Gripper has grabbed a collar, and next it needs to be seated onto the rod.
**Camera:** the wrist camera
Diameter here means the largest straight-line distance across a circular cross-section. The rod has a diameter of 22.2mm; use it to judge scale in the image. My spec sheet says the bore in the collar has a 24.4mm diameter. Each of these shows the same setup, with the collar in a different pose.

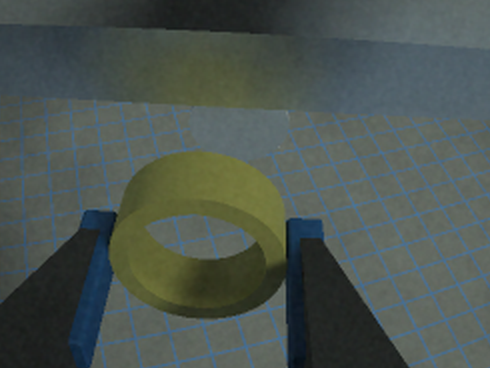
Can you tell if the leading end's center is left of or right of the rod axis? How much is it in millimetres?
left, 5.8 mm
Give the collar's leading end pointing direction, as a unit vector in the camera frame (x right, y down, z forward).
[0.02, -0.52, 0.86]

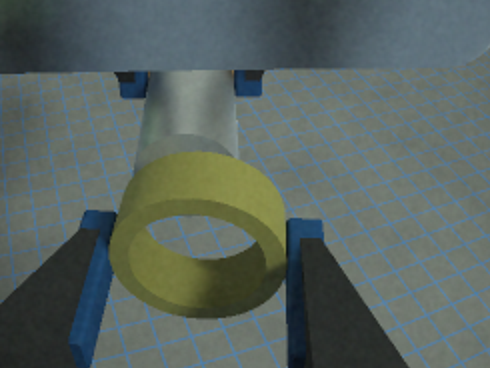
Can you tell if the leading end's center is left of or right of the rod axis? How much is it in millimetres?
right, 3.5 mm
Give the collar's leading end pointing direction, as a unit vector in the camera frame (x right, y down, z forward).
[0.02, -0.52, 0.86]

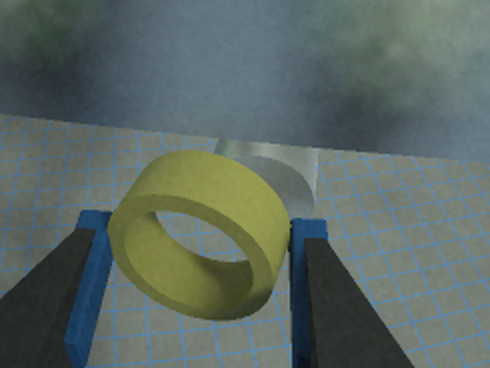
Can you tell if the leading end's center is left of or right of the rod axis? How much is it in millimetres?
left, 8.0 mm
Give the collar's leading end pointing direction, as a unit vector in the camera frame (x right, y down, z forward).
[0.28, -0.50, 0.82]

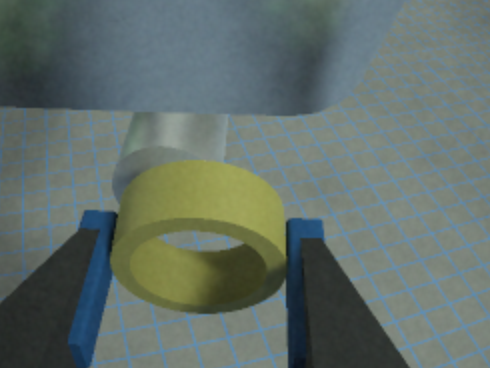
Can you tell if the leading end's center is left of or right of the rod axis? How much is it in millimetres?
right, 7.7 mm
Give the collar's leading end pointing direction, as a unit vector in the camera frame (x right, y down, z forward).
[-0.01, -0.65, 0.76]

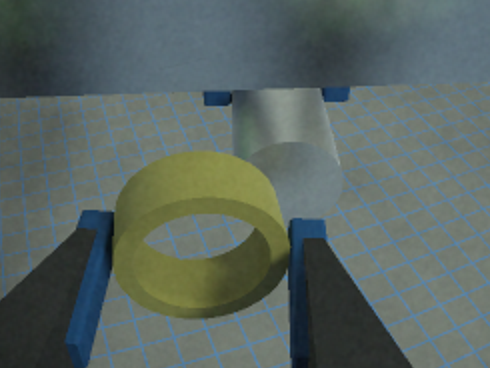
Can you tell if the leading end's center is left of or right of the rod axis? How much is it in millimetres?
left, 18.2 mm
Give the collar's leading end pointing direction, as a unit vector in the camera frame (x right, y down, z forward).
[-0.15, -0.51, 0.85]

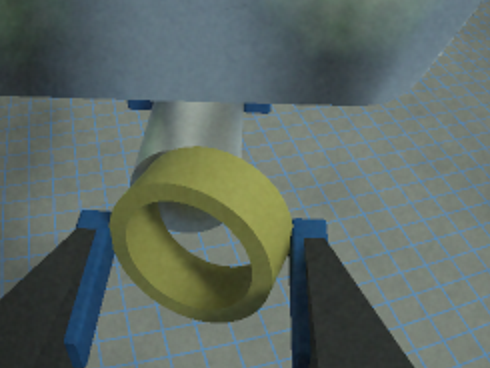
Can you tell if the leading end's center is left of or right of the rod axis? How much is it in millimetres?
right, 6.7 mm
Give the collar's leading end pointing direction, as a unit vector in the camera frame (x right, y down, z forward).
[0.33, -0.41, 0.85]

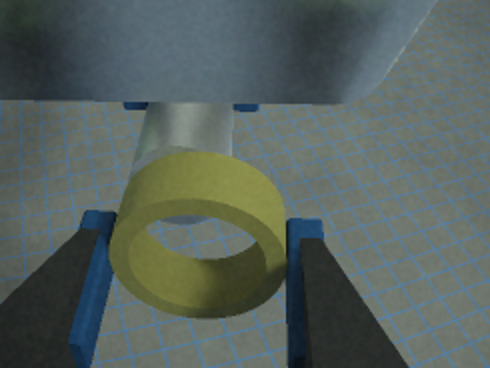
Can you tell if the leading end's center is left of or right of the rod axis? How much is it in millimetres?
right, 5.5 mm
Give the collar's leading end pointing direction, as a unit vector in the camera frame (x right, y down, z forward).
[0.02, -0.52, 0.86]

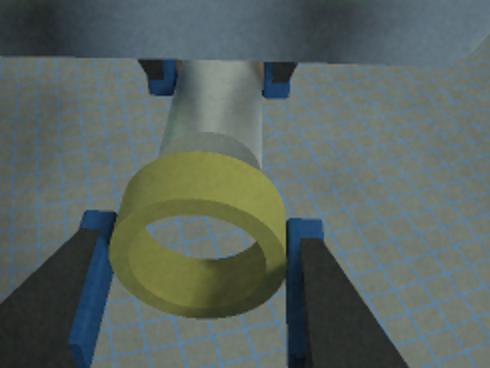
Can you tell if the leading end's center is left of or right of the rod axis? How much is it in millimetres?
0.0 mm
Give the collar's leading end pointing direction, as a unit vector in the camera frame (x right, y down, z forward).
[0.02, -0.52, 0.86]
